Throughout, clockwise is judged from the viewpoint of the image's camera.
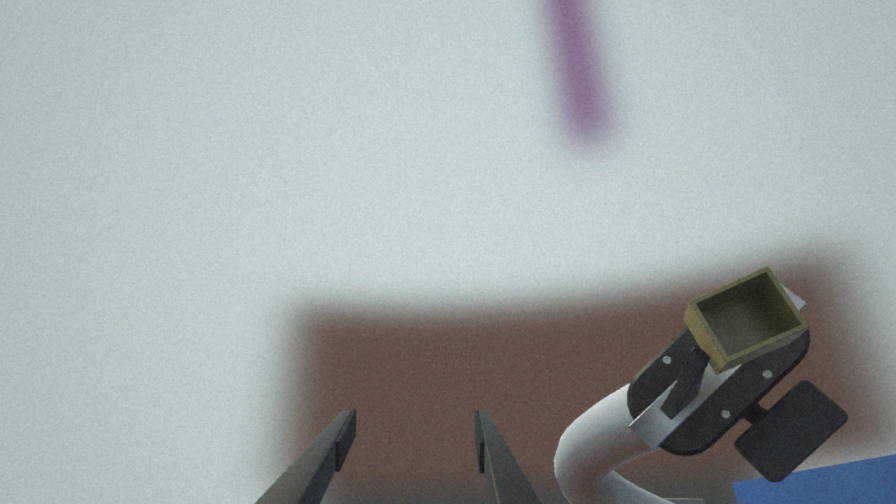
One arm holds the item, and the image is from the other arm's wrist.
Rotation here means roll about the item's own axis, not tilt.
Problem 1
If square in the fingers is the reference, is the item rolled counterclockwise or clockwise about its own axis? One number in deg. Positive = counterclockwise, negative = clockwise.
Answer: -18.8
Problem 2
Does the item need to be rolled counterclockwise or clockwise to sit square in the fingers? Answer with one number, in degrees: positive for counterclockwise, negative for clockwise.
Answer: +18.8
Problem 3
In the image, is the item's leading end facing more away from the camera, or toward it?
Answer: toward
